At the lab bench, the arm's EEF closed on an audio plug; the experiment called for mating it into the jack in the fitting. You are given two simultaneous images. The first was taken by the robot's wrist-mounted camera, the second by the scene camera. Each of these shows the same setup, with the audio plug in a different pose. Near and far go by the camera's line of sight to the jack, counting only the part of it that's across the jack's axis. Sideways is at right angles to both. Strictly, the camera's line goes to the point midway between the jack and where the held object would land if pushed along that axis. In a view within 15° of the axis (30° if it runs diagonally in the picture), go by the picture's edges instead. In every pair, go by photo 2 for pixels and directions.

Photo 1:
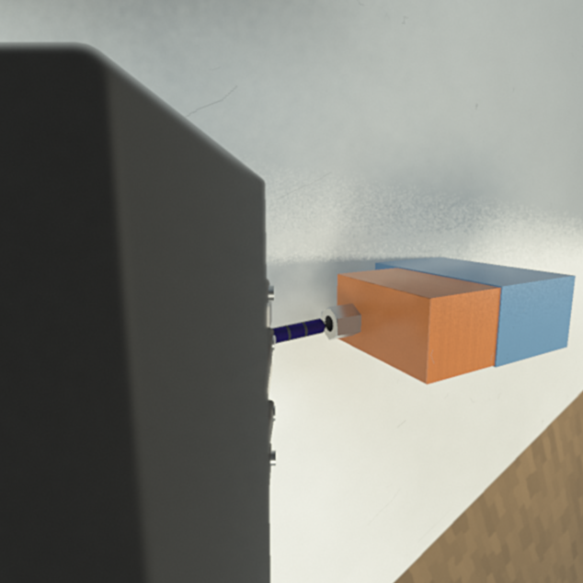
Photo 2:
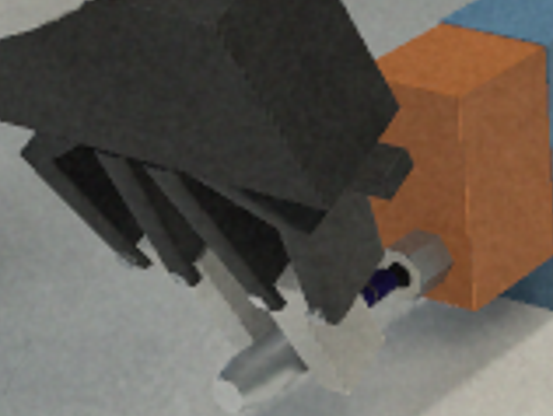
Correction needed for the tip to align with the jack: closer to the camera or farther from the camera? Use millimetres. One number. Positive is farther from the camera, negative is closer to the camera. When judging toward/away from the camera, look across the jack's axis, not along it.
1
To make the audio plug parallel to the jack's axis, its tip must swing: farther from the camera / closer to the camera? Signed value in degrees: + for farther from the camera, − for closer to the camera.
-2
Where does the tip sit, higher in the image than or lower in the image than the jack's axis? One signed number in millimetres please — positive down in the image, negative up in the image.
-1
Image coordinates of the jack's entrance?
(399, 275)

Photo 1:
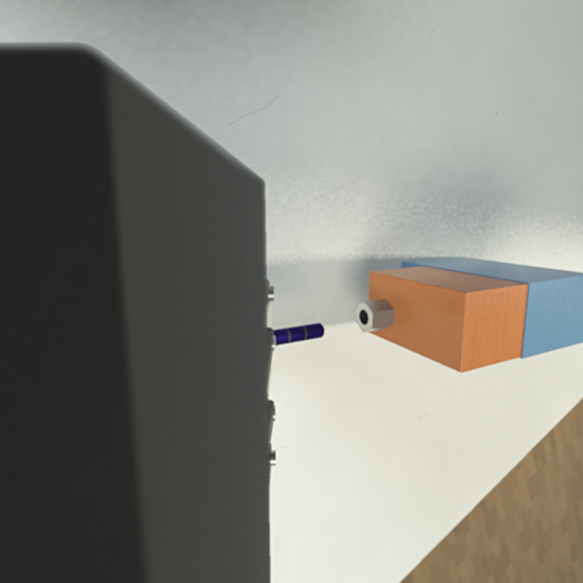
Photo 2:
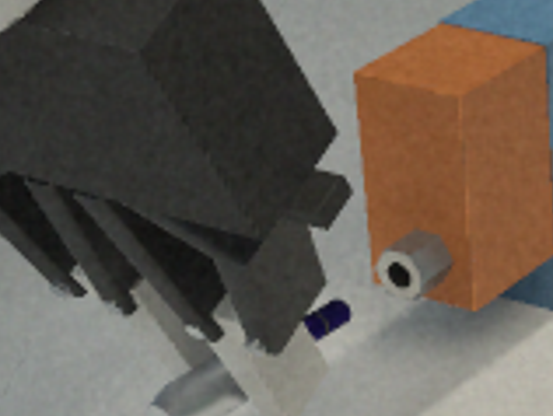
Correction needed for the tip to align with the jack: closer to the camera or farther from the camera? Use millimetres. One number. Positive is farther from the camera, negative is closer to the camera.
3
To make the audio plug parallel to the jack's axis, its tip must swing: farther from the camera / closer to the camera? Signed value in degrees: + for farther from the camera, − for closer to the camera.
-1
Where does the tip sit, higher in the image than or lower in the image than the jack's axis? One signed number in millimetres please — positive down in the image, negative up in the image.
-1
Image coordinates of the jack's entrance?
(399, 275)

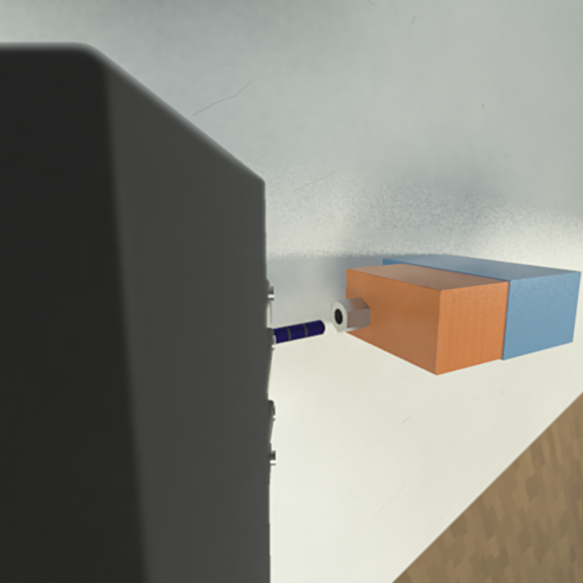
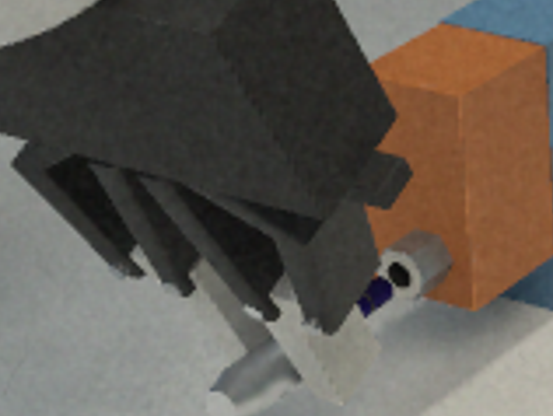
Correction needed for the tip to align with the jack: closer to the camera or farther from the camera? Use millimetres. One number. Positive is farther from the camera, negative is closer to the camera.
3
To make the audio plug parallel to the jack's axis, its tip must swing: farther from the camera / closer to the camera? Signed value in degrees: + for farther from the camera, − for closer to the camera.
-2
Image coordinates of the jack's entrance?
(399, 275)

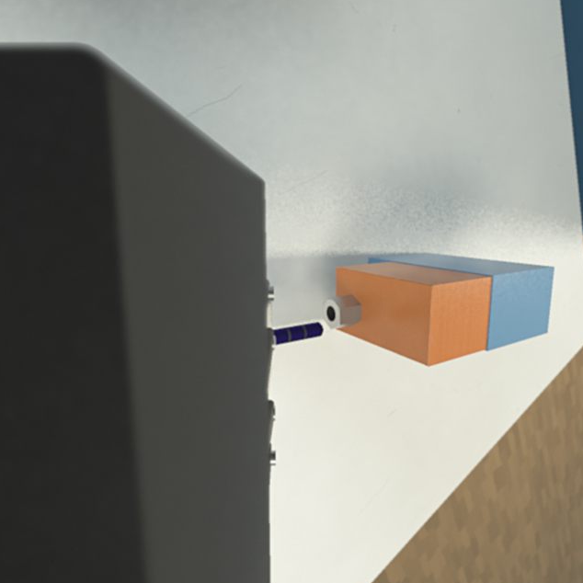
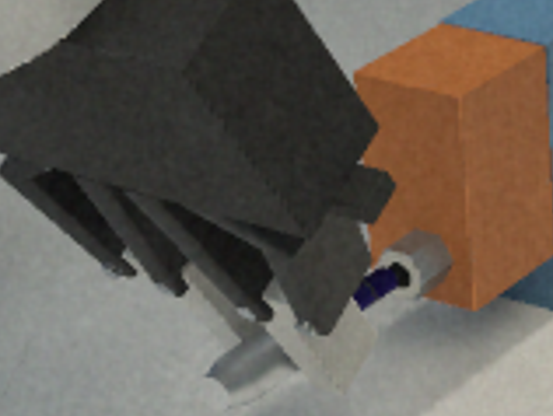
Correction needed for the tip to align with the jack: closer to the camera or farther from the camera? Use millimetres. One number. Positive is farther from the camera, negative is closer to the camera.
6
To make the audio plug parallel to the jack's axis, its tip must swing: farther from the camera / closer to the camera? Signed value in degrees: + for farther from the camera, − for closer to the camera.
0
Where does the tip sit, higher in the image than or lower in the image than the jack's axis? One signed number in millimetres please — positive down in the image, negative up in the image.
-1
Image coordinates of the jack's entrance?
(399, 275)

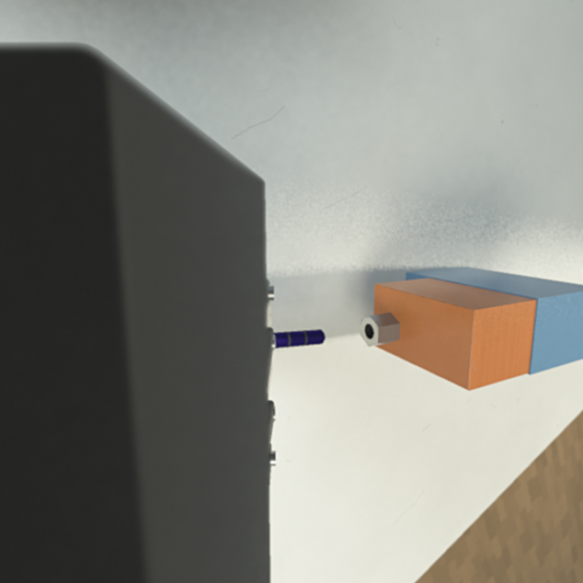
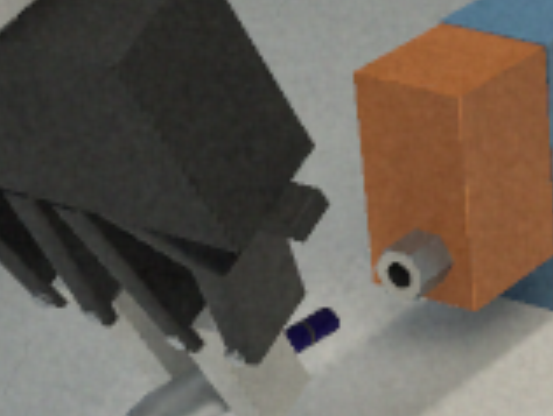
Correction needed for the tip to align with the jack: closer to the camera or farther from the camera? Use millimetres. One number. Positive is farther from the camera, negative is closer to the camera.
-1
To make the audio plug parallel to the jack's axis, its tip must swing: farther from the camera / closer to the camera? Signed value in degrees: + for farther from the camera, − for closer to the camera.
4
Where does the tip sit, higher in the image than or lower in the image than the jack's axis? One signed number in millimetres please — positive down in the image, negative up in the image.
-1
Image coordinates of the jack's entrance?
(399, 275)

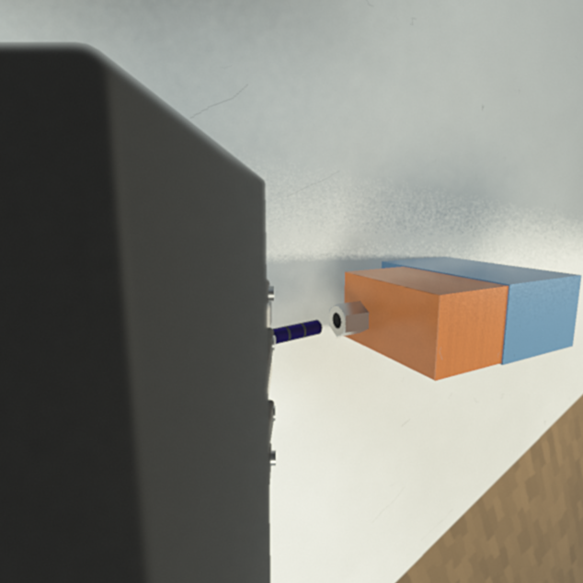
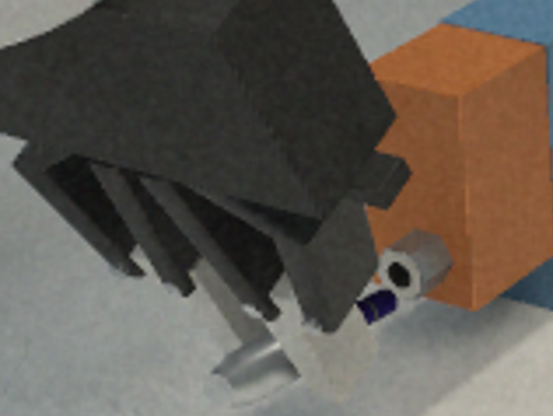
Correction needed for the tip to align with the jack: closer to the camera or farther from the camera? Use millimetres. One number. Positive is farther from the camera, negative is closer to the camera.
0
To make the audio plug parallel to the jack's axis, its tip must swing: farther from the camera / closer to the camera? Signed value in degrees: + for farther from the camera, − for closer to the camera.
-5
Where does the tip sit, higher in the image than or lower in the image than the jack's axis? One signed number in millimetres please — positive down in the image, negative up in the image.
3
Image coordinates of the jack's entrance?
(399, 275)
